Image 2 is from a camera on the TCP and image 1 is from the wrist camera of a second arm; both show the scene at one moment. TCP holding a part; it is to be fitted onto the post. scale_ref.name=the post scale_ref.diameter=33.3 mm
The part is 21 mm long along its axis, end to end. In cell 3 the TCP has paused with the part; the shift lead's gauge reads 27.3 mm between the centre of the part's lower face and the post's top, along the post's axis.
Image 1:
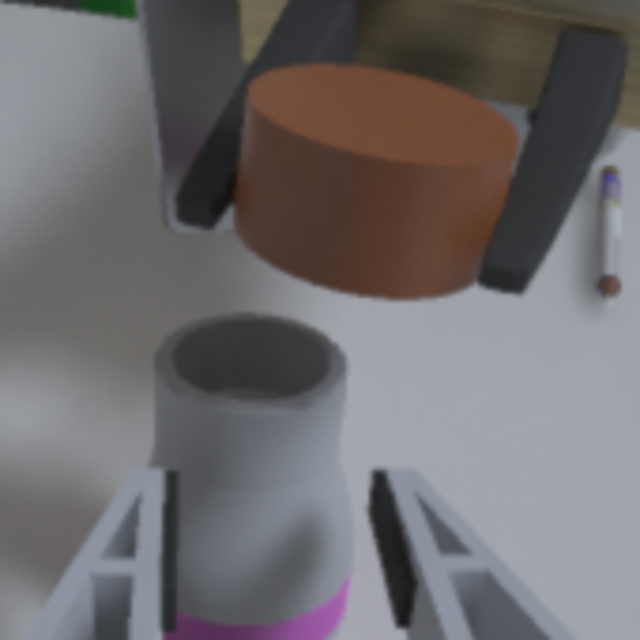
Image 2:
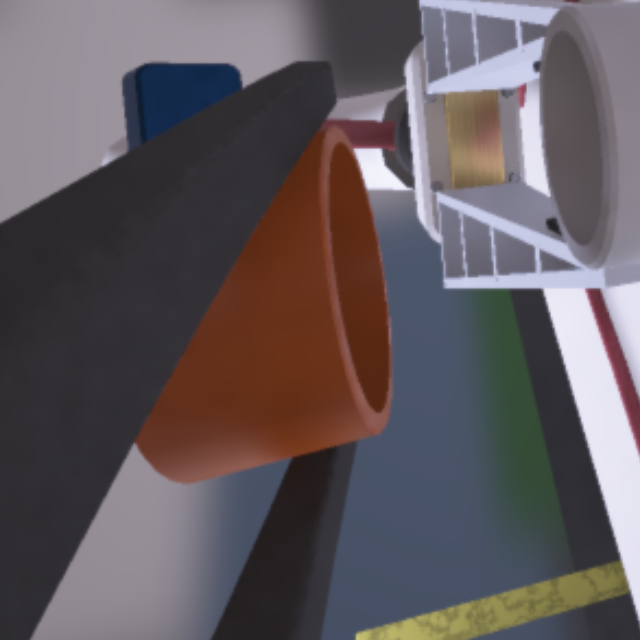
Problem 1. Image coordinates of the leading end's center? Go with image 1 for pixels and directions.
[361, 235]

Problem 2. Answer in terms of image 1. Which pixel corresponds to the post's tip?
[251, 357]

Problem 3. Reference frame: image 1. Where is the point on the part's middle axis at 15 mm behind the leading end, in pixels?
[378, 144]

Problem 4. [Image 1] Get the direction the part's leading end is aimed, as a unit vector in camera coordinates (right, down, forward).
[-0.09, 0.80, 0.59]

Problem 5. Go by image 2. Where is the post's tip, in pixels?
[567, 138]

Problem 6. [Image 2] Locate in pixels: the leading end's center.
[363, 270]

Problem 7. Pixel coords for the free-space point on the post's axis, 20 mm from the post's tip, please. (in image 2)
[407, 154]

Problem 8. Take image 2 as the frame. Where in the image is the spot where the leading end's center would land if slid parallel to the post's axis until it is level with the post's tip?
[560, 242]

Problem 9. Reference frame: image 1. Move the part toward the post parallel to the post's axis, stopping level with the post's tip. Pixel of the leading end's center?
[346, 386]

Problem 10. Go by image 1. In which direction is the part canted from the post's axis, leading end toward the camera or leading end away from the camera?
away

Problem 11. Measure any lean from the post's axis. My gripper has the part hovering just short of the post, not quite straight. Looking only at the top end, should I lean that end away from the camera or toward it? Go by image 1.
Away from the camera.

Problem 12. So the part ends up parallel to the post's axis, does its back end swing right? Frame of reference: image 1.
no

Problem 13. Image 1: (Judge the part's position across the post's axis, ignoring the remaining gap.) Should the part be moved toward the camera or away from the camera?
away from the camera
